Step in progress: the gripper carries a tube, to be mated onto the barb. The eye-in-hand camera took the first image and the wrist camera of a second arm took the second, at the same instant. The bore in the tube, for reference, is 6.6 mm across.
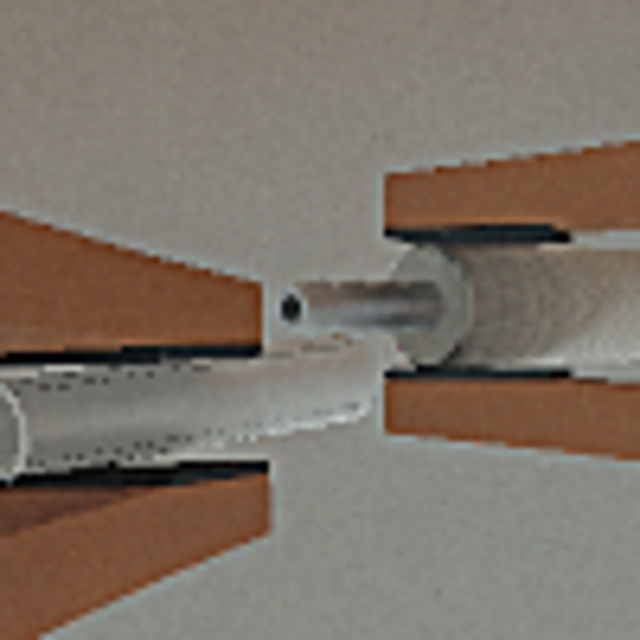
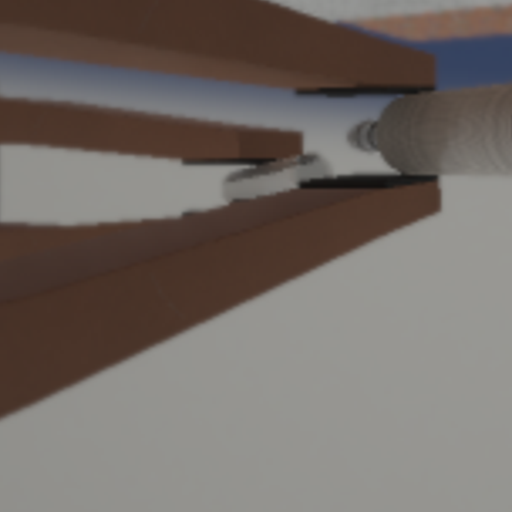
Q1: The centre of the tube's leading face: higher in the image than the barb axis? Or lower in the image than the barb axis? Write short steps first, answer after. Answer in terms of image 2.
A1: Leading end at x=312, y=176, barb at x=358, y=137
Gap along the axis ≈ 0.9 mm
Pushed straight on, it lands at x=314, y=176
Its miss has a component of 38.8 px down in the image
Scale that way ≈ 5.27 px/mm
Offset = 38.8 / 5.27 = 7.4 mm
Final answer: lower
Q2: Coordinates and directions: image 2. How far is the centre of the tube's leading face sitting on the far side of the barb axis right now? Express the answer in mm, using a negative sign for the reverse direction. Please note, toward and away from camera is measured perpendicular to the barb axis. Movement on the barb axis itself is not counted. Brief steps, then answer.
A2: Image 2: leading end at x=312, y=176, barb at x=358, y=137
Image 1: leading end at x=348, y=375, barb at x=291, y=308
Let g be the gap along the axis, d the offset away from image 2's camera, and s the offset downward in image 2
s ≈ 7.4 mm
In image 2 it looks 8.9 mm out along the axis: 0.44 g - 0.89 d + 0.04 s = 8.9
In image 1 it looks -5.7 mm out along the axis: 0.74 g + 0.67 d - 0.03 s = -5.7
Solving: g = 0.9 mm, d = -9.2 mm
Final answer: -9.2
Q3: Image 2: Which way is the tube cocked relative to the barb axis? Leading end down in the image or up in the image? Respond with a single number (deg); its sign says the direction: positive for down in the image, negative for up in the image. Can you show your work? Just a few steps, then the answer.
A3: Leading end at x=312, y=176
30 mm back along its center line: x=258, y=186
If it were straight, that would be at x=254, y=174
The difference has a component of 11.8 px down in the image
At about 4.72 px/mm, that's 11.8 / 4.72 = 2.5 mm
Its back end leans asin(2.5 / 30) = 5° that way, so its leading end points up in the image
Final answer: -5
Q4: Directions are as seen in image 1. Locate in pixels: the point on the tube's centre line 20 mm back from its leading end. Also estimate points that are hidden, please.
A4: x=192, y=401
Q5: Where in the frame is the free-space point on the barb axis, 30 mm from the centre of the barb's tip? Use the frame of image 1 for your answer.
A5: x=53, y=312
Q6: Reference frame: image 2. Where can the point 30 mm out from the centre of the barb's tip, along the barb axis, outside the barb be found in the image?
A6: x=296, y=139
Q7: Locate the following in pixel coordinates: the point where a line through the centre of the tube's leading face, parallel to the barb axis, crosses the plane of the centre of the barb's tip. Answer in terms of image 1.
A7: x=355, y=375
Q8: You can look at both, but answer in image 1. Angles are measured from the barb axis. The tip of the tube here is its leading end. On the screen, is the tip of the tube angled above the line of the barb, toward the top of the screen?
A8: Yes
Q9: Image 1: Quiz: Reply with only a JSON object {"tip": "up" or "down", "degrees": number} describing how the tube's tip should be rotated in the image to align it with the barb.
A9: {"tip": "down", "degrees": 5}
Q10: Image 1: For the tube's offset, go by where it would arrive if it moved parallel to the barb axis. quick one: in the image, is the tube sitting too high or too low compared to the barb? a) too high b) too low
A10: b
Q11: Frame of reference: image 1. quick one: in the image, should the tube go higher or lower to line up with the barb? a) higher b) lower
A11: a
